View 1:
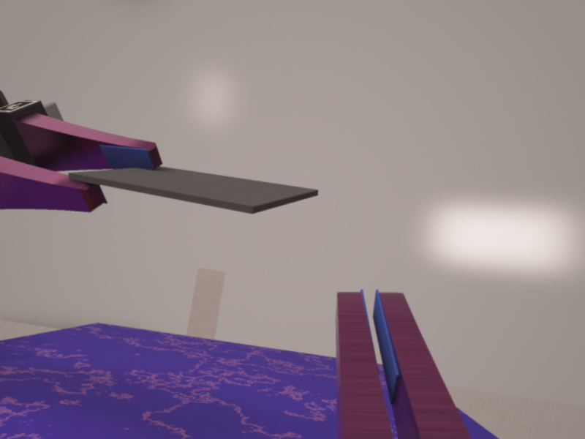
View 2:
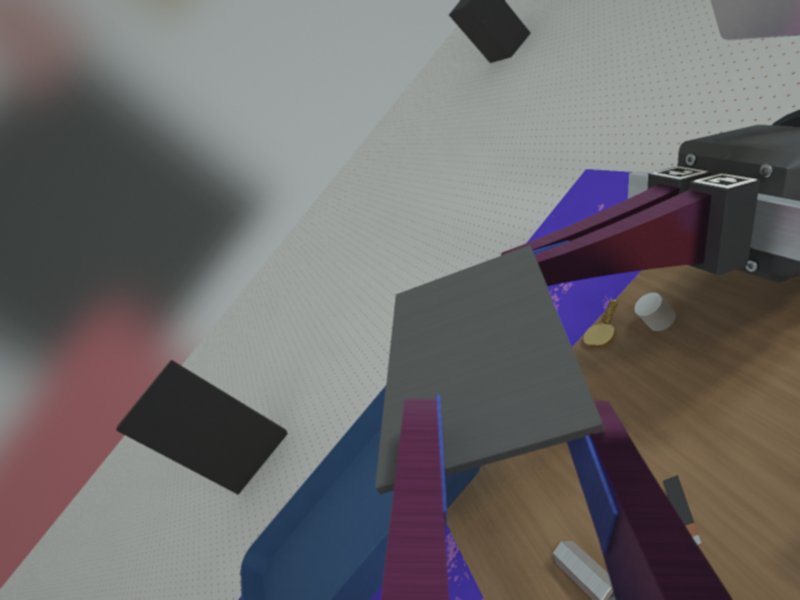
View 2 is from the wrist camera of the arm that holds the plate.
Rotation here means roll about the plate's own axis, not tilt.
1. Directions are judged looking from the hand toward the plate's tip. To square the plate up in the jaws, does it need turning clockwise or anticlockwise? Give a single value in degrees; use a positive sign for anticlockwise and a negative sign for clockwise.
-23
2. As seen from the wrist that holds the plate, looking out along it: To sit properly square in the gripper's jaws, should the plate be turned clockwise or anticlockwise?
clockwise
